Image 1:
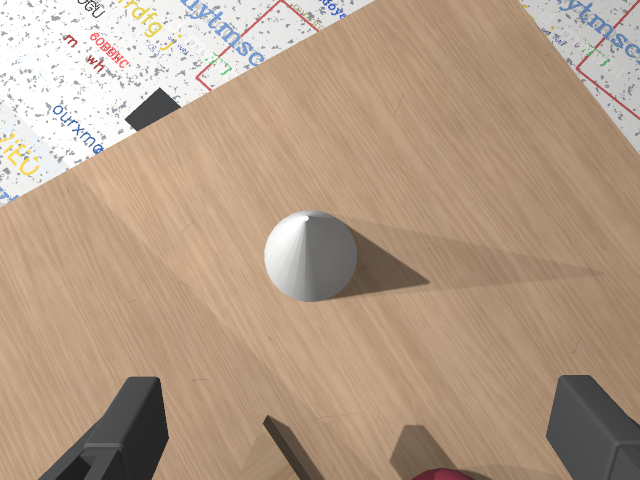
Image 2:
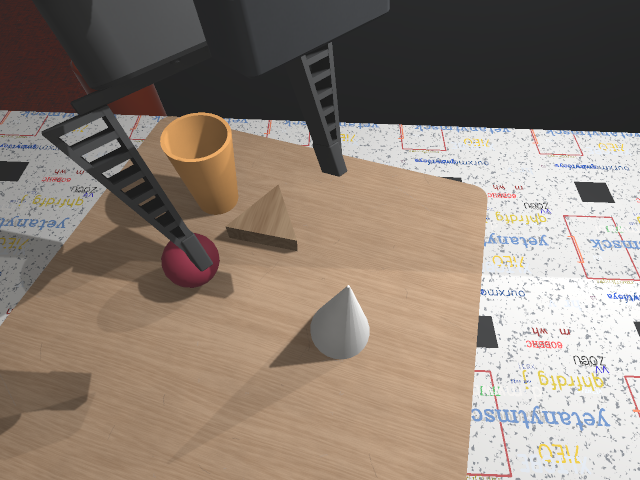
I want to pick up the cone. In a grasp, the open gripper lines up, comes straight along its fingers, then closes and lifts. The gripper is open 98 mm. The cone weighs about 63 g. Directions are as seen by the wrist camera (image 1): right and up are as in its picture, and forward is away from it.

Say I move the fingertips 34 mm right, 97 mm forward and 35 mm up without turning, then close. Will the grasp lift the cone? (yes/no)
no

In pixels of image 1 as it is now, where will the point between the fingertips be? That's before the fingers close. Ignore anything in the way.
(411, 256)

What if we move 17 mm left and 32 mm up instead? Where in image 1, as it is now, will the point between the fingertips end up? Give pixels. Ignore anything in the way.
(291, 283)

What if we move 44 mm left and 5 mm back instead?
(179, 416)
